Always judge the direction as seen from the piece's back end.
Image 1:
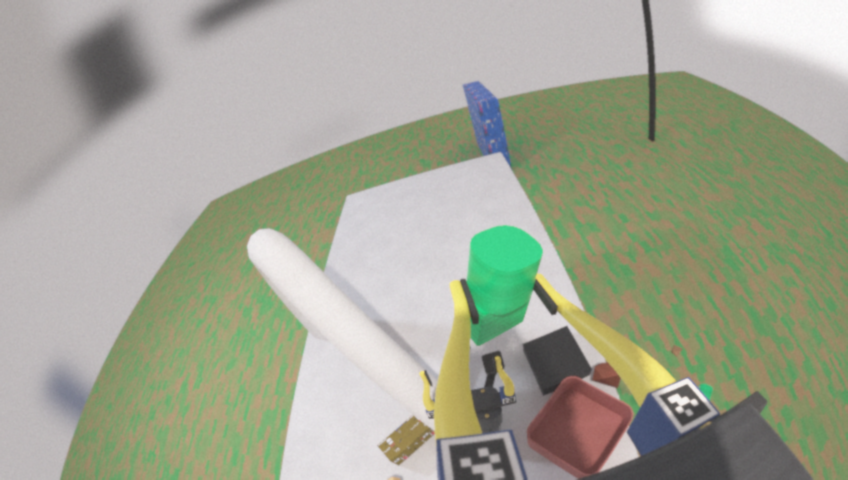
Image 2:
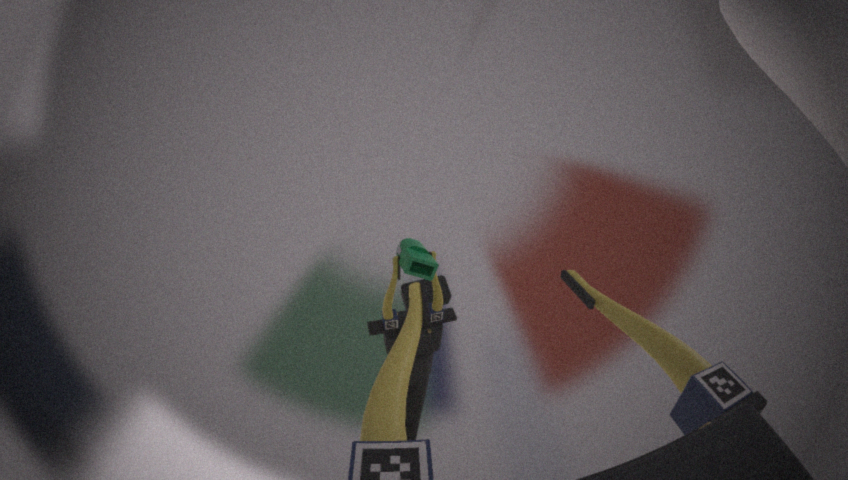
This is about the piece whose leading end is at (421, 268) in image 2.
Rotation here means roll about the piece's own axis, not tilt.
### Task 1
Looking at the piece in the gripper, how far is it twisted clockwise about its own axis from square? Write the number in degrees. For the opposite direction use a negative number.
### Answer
-25
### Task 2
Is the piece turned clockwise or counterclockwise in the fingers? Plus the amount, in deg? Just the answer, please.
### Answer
counterclockwise, 25°
